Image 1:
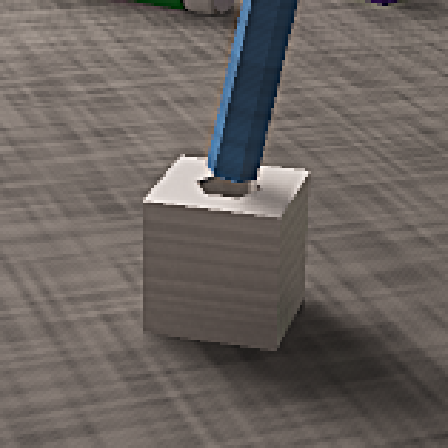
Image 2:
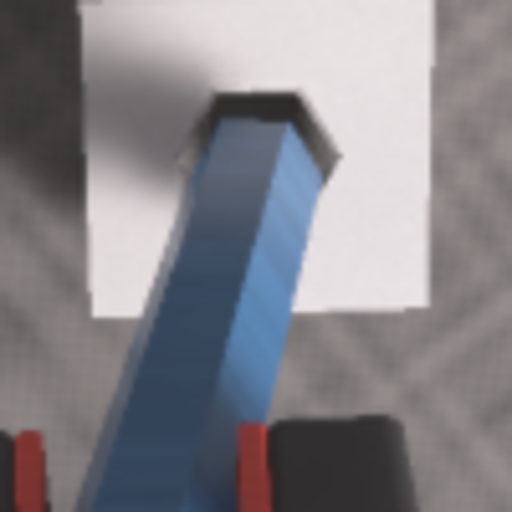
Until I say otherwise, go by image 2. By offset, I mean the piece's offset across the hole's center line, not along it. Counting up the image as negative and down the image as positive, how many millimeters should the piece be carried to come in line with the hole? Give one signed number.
-0.6 mm
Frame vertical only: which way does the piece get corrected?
Toward the top
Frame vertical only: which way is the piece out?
Toward the bottom
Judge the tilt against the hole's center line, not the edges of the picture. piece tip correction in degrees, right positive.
-9
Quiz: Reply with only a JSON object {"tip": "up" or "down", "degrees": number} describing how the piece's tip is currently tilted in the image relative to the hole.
{"tip": "up", "degrees": 8}
